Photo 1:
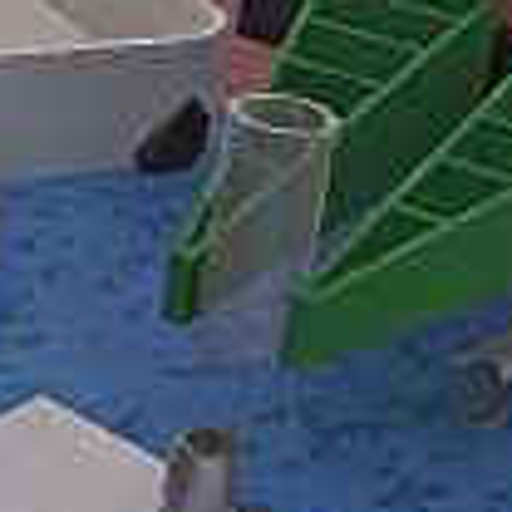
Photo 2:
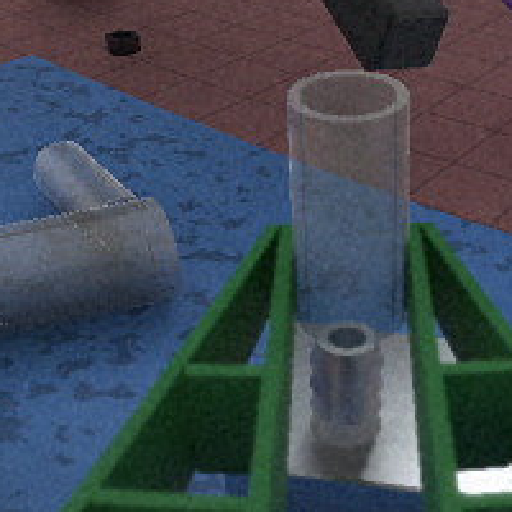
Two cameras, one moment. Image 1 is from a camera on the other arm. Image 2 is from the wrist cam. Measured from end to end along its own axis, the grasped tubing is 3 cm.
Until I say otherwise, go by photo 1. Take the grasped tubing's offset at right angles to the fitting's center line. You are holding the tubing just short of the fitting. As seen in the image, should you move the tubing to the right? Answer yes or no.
No
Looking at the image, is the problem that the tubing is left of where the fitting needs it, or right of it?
It's right of it.
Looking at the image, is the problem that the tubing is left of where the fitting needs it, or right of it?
It's right of it.
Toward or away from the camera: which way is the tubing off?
Away from the camera
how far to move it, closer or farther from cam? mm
closer, 8.6 mm
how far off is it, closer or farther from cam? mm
farther, 8.6 mm
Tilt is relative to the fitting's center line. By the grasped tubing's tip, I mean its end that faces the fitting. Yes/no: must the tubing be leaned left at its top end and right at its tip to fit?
yes
